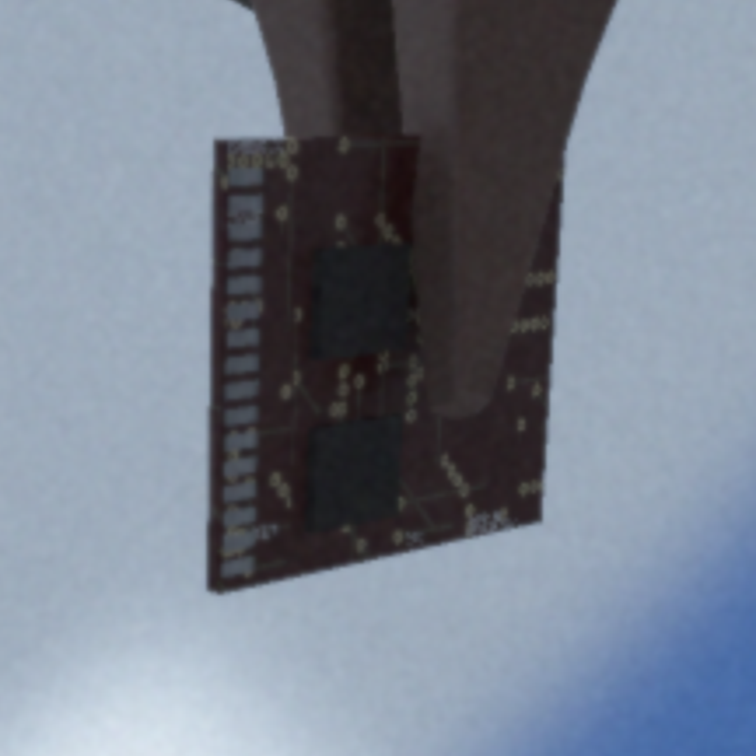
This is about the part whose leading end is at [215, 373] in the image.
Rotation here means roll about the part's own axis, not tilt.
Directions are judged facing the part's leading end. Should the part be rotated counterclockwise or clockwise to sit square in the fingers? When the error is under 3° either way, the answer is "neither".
counterclockwise

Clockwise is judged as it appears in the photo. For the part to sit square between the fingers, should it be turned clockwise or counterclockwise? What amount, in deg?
counterclockwise, 18°
